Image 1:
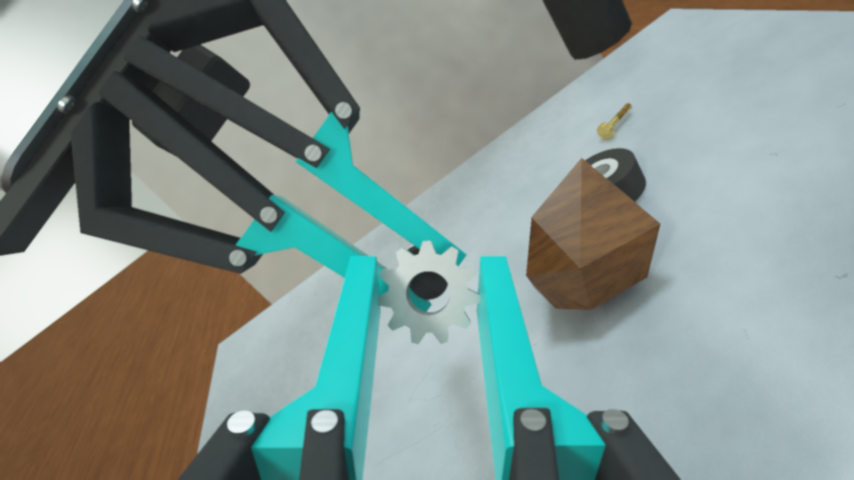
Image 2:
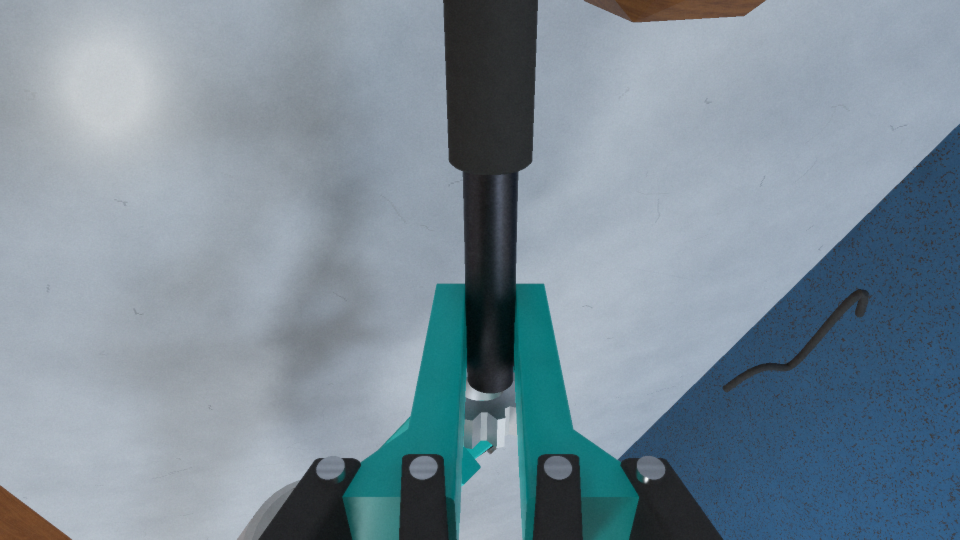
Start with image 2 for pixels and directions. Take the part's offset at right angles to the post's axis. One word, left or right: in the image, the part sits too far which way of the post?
left
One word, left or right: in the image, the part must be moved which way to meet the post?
right
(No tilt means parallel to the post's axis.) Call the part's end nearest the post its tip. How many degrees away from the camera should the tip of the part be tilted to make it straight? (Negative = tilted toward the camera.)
-6°
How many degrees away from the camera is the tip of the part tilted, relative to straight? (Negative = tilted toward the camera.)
6°
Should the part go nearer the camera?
Yes
